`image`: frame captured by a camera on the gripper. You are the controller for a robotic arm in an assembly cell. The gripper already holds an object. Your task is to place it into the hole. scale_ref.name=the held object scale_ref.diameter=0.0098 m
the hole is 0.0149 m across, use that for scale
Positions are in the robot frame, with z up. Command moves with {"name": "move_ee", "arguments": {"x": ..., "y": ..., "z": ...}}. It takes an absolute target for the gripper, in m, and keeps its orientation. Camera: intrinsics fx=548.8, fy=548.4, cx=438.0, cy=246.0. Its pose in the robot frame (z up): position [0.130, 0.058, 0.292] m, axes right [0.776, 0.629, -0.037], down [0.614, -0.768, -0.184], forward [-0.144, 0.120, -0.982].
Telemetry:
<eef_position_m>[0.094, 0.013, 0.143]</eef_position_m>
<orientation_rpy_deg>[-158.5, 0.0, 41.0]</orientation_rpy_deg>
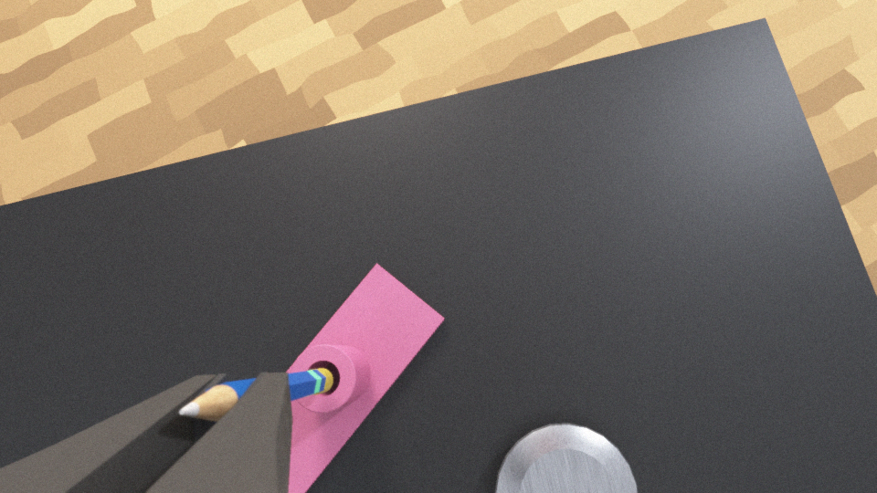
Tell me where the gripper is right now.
[0.094, 0.013, 0.143]
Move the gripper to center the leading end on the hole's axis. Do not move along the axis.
{"name": "move_ee", "arguments": {"x": 0.093, "y": 0.013, "z": 0.143}}
